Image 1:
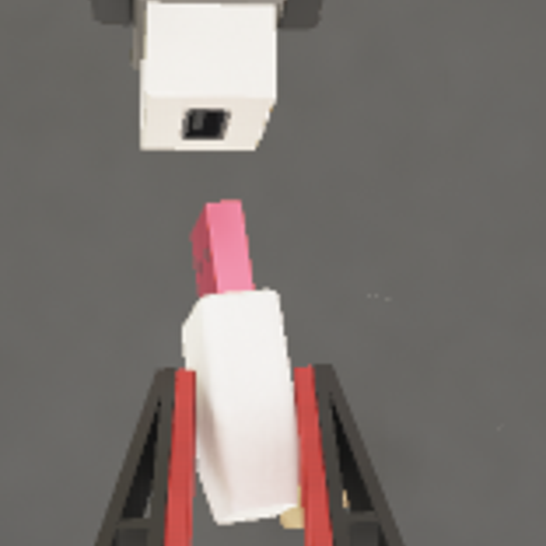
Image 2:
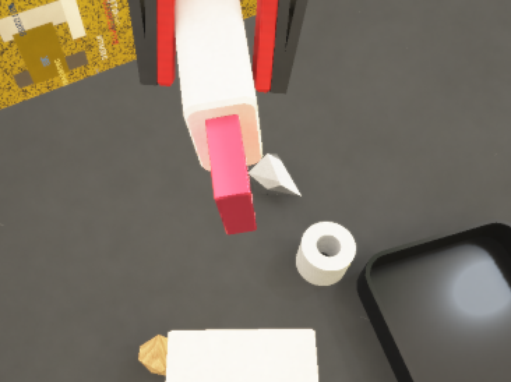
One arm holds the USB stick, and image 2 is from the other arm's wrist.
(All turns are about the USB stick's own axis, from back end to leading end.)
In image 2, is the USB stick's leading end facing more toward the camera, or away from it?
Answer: Toward
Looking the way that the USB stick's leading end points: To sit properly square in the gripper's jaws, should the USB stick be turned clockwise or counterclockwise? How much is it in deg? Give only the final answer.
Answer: 11° counterclockwise
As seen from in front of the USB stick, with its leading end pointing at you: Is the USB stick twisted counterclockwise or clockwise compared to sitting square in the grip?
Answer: Counterclockwise
